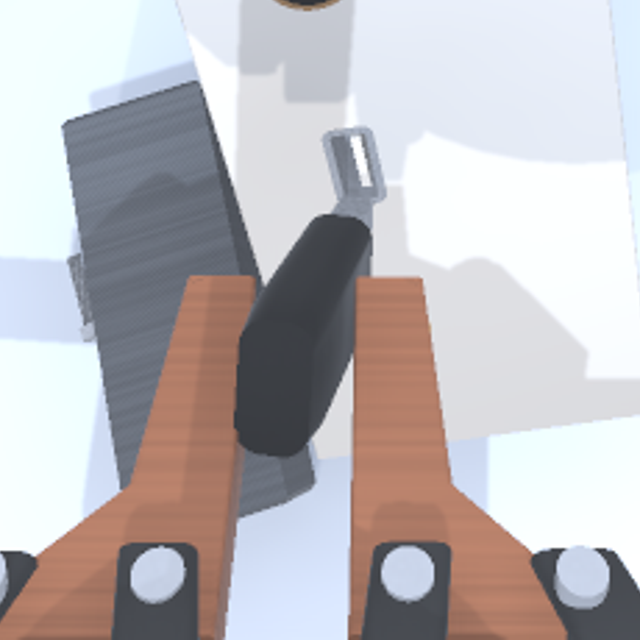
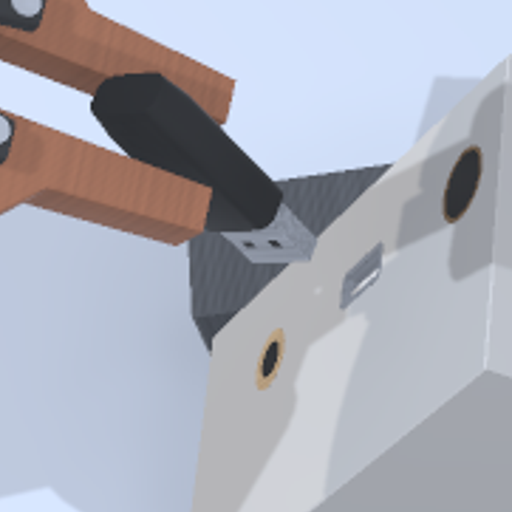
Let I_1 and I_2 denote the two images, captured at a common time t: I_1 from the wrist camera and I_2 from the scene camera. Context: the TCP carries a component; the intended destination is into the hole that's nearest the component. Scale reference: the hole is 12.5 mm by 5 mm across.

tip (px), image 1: (354, 242)
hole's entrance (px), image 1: (354, 167)
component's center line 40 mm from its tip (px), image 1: (283, 370)
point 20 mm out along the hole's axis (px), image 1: (354, 280)
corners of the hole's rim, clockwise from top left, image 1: (329, 137), (364, 131), (379, 196), (345, 201)
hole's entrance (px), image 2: (361, 276)
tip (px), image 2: (286, 252)
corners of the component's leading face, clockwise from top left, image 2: (261, 241), (319, 239), (310, 262), (252, 264)
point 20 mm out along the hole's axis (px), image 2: (251, 239)
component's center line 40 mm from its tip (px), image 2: (142, 109)
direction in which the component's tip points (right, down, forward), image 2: [0.42, 0.51, 0.75]
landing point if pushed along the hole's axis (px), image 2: (361, 277)
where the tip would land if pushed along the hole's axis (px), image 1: (355, 167)
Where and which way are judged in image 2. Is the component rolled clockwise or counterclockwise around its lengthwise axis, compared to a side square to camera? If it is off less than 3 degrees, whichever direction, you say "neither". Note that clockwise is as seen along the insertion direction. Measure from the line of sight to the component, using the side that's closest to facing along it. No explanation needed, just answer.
counterclockwise
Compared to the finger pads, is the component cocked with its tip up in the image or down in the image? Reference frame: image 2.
down
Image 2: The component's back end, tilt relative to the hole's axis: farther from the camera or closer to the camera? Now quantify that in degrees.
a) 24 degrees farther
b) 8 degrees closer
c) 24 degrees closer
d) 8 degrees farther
c
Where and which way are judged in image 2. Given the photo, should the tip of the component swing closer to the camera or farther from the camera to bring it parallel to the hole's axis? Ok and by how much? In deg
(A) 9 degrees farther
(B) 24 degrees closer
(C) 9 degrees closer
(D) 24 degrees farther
B
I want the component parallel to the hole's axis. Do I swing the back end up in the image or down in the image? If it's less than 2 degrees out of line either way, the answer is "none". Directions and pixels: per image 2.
down
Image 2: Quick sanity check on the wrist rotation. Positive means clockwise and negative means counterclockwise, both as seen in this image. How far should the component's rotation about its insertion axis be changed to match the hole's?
-11°
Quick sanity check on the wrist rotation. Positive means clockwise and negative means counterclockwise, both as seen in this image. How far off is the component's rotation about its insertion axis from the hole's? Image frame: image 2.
11°
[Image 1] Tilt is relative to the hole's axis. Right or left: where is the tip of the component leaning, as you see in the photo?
right
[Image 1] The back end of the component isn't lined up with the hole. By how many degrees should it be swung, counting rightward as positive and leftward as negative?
+10°
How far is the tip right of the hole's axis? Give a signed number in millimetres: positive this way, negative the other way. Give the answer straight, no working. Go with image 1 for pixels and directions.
0
